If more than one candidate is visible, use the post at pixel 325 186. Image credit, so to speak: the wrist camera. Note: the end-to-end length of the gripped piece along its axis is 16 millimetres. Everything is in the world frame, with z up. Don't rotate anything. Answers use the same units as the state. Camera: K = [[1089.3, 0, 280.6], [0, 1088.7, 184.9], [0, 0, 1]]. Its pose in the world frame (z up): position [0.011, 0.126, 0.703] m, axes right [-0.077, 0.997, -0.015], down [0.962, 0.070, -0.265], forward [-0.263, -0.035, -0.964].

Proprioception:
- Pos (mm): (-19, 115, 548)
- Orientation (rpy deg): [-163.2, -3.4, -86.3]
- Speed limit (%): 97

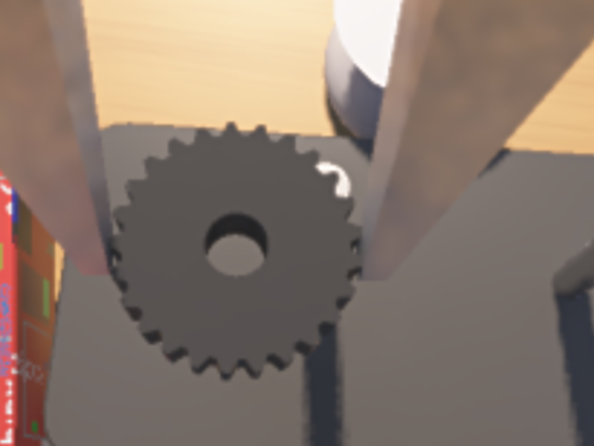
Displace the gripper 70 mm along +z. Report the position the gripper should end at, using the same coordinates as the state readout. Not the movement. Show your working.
Now at (-19, 115, 548)
Move by (0, 0, 70)
x: -19 + 0 = -19
y: 115 + 0 = 115
z: 548 + 70 = 618
Answer: (-19, 115, 618)
